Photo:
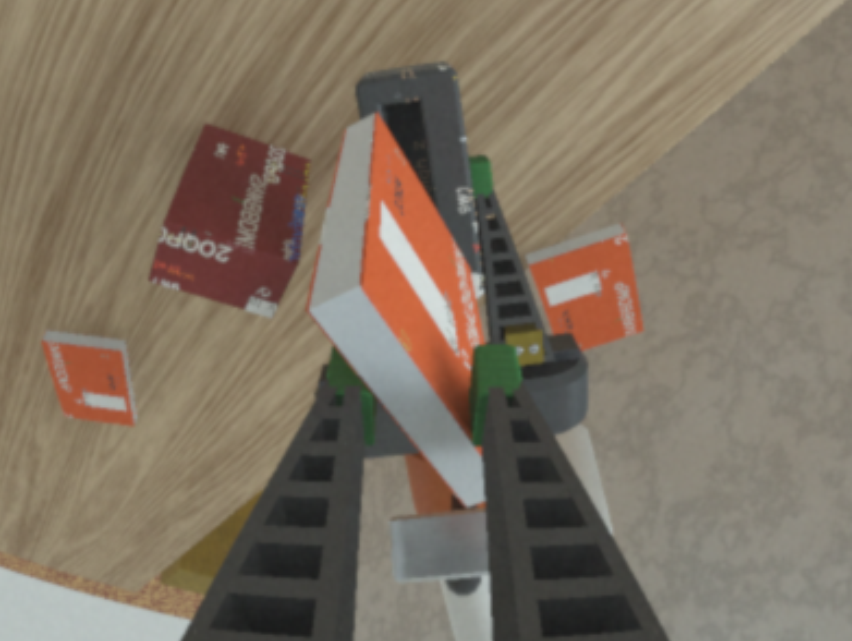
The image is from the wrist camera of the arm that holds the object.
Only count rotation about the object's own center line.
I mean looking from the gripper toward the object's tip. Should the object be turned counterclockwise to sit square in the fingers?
no

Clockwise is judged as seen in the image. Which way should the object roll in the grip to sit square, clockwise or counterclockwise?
clockwise

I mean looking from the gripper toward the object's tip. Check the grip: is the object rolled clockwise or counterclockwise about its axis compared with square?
counterclockwise

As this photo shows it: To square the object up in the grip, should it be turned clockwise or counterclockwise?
clockwise
